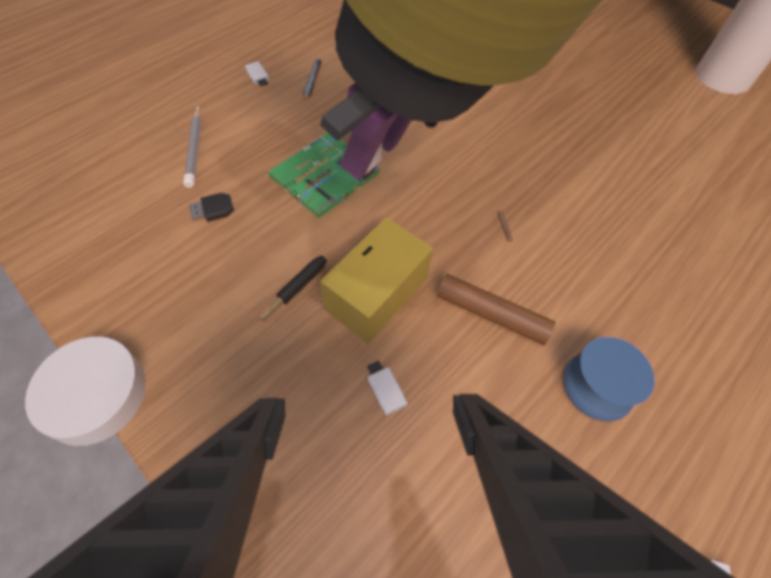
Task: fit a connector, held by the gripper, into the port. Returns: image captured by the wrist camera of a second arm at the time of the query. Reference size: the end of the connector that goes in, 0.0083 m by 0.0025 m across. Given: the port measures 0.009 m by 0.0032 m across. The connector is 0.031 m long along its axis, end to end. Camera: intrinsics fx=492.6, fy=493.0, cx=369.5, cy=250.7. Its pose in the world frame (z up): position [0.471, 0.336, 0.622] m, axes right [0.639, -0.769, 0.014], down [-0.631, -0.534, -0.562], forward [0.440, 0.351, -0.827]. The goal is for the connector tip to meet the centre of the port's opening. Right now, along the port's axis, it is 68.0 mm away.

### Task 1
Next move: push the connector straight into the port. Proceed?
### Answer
Yes. It's lined up and straight, so slide it straight in.
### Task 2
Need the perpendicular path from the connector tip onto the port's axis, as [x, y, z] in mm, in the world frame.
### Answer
[0.0, 0.1, 0.0]
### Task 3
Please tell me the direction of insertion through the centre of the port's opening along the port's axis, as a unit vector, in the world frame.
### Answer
[0.00, 0.00, -1.00]
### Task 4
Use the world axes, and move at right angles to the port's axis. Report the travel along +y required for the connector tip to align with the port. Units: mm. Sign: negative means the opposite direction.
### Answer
0.1
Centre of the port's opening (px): (367, 250)
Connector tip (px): (368, 174)
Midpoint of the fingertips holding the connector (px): (369, 153)
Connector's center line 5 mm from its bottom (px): (368, 167)
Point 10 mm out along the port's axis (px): (367, 241)
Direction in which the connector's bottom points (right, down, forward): [-0.01, 0.56, 0.83]
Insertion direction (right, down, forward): [-0.01, 0.56, 0.83]
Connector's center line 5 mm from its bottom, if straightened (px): (368, 167)
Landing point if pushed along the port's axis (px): (367, 251)
